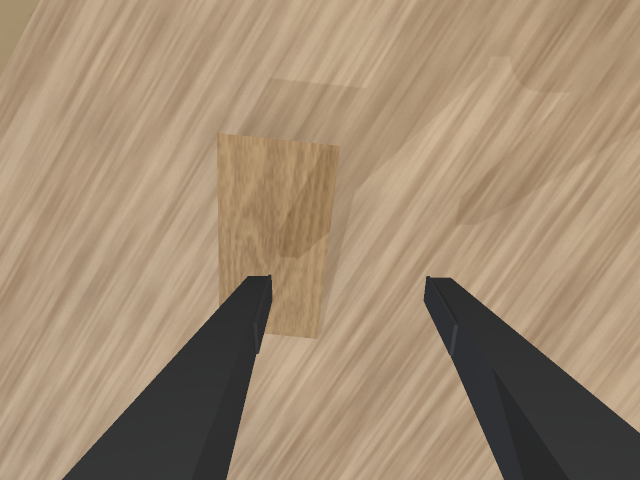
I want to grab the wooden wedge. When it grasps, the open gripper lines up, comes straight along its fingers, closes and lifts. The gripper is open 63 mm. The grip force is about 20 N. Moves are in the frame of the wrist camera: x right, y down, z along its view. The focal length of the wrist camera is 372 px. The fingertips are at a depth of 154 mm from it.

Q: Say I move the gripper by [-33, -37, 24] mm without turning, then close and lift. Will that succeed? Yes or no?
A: Yes

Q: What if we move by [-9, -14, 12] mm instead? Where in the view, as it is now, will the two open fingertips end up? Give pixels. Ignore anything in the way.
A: [255, 251] and [396, 252]

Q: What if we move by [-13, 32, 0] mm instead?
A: [241, 365] and [393, 366]

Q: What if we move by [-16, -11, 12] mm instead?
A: [239, 259] and [381, 260]

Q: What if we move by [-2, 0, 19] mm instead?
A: [272, 281] and [408, 282]
